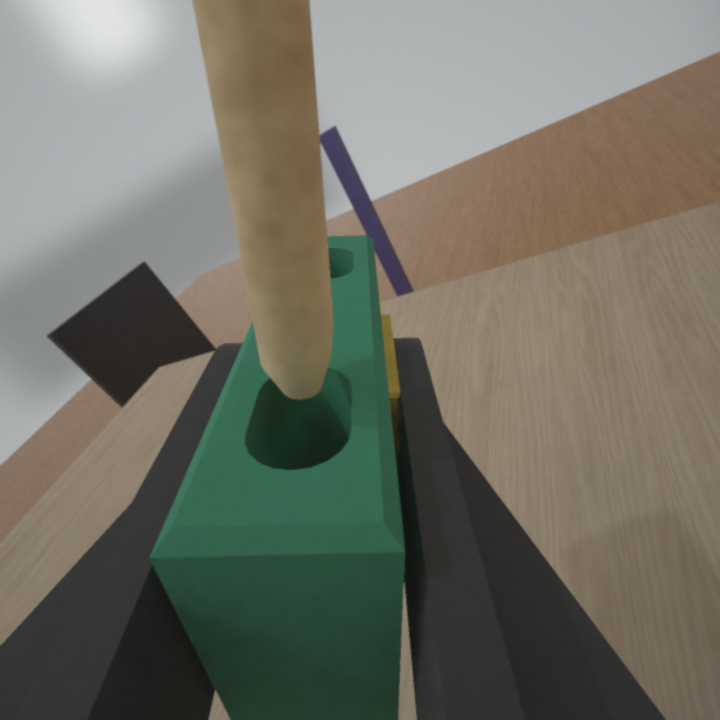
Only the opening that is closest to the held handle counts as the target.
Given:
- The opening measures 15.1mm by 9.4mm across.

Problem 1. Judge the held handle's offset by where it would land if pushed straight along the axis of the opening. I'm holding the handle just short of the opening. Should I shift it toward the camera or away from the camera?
I should shift it toward the camera.
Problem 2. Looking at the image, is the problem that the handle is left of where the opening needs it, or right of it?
It's right of it.
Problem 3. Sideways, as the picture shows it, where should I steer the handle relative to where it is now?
Further left
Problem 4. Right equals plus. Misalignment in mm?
0.6 mm
